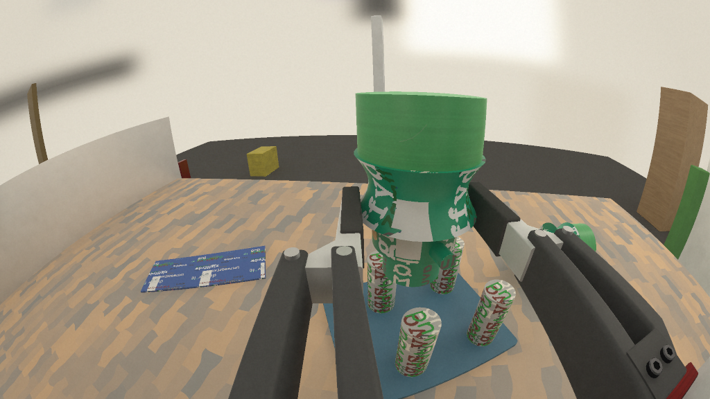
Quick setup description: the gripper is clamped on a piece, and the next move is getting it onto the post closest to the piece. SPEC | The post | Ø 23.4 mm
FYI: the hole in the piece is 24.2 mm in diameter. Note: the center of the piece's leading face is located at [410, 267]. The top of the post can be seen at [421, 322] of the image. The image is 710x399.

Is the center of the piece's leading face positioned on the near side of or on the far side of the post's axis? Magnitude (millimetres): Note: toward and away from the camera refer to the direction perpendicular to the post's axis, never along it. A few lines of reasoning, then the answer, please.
Leading end at [410, 267], post at [421, 322]
Gap along the axis ≈ 29.1 mm
Pushed straight on, it lands at [406, 303]
Its miss has a component of 16.8 px to the far side
Scale that way ≈ 1.25 px/mm
Offset = 16.8 / 1.25 = 13.4 mm
Final answer: 13.4 mm to the far side
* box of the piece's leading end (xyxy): [382, 250, 438, 287]
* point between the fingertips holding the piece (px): [414, 200]
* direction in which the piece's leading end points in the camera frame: [0.04, 0.91, 0.41]
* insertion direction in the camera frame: [0.04, 0.91, 0.41]
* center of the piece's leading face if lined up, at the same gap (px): [429, 286]
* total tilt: 0°
